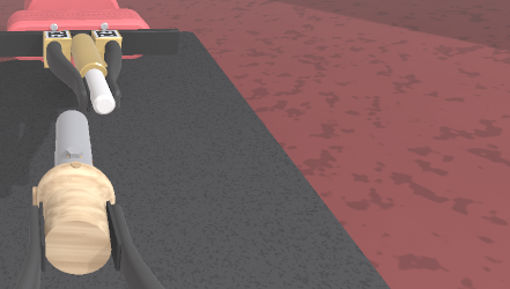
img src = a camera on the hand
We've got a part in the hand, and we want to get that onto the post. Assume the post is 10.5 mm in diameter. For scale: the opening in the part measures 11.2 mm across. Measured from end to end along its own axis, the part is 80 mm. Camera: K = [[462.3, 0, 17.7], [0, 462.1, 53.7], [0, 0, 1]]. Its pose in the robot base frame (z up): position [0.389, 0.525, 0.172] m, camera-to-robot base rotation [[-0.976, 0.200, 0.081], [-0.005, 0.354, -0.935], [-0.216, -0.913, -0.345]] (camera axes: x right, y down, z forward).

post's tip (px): [104, 106]
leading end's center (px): [72, 124]
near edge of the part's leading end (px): [67, 110]
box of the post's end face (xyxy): [96, 98, 112, 113]
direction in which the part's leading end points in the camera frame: [0.09, -0.34, 0.94]
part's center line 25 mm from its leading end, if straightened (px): [78, 152]
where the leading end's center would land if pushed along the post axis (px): [71, 122]
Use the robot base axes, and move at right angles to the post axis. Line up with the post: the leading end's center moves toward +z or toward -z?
+z
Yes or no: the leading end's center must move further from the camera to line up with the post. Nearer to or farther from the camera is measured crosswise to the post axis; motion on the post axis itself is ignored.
no
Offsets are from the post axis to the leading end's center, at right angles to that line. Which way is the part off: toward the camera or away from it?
Away from the camera, 3.6 mm.
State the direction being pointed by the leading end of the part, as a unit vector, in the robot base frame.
[-0.08, -1.00, -0.03]
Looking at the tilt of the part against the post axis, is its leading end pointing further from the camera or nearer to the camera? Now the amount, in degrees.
1 deg further
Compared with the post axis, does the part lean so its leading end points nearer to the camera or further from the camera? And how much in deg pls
1 deg further
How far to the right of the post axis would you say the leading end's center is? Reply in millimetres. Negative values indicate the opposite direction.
-17.0
